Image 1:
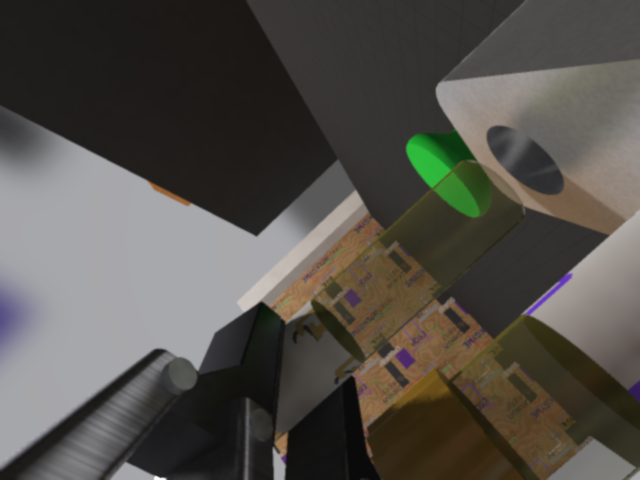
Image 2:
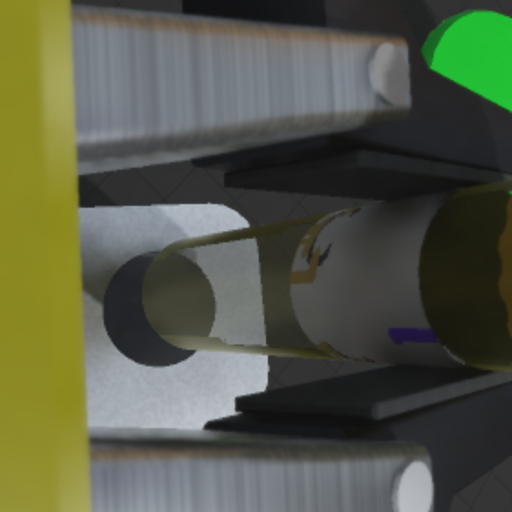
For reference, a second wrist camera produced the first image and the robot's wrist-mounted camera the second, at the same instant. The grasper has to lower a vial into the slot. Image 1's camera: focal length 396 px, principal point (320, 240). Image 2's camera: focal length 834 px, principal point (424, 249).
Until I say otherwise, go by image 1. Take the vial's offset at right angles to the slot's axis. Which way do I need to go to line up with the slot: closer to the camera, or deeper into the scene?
Closer to the camera.

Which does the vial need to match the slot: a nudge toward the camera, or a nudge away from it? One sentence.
It needs a nudge toward the camera.

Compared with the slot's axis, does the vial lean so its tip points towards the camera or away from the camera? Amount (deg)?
towards, 0.3°

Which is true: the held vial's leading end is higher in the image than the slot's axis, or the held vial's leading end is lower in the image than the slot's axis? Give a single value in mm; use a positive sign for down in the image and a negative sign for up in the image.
0.1
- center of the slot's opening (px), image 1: (522, 161)
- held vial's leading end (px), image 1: (493, 188)
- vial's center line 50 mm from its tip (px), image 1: (323, 343)
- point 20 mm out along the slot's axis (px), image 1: (449, 228)
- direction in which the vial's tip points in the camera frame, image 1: [0.73, -0.68, -0.07]
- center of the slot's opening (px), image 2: (161, 308)
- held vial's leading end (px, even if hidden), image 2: (194, 293)
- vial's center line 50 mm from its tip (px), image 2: (379, 283)
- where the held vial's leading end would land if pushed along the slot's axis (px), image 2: (177, 294)
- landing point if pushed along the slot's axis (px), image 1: (517, 166)

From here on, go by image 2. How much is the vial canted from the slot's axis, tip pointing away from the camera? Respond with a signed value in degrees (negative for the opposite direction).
-0.4

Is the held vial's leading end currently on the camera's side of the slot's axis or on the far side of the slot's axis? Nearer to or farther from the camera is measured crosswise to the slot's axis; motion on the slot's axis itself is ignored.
far side

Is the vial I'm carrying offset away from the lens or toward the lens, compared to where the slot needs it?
It's offset away from the lens.
